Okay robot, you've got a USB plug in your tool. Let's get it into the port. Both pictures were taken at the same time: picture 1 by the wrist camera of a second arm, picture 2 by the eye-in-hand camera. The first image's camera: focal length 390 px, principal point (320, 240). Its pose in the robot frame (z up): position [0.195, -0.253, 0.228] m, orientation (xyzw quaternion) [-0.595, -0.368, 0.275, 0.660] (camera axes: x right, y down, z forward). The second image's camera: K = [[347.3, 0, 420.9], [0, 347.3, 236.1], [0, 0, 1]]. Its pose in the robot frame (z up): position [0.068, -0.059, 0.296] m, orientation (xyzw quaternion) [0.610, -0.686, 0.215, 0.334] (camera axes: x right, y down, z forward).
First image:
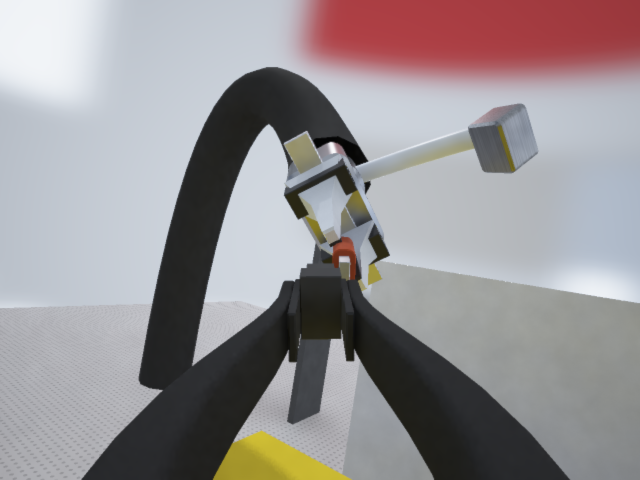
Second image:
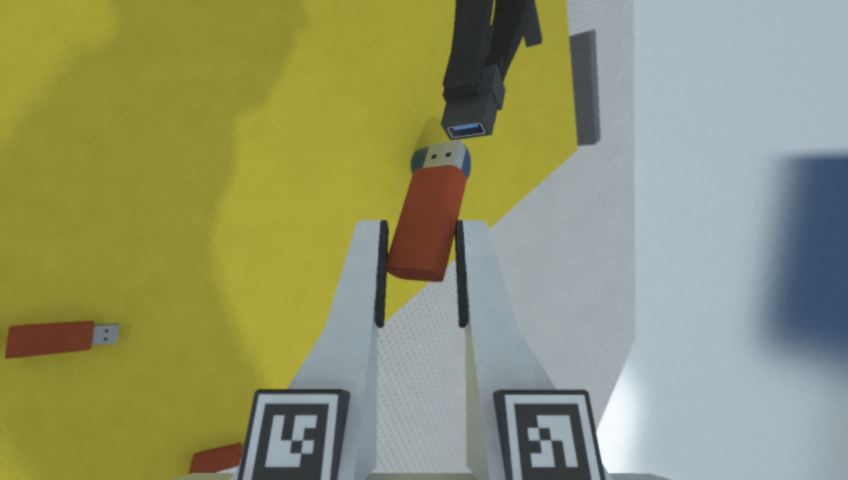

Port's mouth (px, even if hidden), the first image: (320, 286)
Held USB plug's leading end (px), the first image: (344, 276)
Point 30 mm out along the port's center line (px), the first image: (320, 266)
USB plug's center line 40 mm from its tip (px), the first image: (343, 255)
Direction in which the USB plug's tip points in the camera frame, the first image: [-0.05, 0.17, -0.98]
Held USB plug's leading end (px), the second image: (447, 146)
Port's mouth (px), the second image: (466, 130)
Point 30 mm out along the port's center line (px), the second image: (450, 200)
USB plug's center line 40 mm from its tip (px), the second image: (418, 254)
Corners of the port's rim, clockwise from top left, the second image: (447, 128), (480, 123), (484, 132), (453, 137)
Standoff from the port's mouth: 14.5 mm
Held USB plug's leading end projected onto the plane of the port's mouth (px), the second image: (455, 112)
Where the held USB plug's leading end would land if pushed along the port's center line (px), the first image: (346, 286)
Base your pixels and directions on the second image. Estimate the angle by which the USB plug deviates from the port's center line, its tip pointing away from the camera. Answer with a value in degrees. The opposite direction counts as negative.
2.5
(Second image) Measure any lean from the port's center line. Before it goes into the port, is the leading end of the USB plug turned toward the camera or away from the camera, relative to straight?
away
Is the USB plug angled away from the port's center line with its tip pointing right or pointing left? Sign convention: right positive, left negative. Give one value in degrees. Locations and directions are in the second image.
1.3
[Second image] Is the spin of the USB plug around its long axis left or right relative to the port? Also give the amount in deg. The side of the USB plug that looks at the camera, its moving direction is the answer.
Left, 2.2°
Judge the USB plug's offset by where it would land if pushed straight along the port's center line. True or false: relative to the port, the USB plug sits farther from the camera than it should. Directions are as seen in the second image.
False
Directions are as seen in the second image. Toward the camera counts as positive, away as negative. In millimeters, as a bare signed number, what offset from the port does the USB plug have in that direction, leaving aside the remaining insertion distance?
8.0
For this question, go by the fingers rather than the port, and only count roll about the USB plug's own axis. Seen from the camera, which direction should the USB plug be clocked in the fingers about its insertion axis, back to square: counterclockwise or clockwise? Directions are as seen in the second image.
clockwise
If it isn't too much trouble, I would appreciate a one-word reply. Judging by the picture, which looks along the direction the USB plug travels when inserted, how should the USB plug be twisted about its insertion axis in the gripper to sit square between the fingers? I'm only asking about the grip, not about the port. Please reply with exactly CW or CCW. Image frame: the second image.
CW
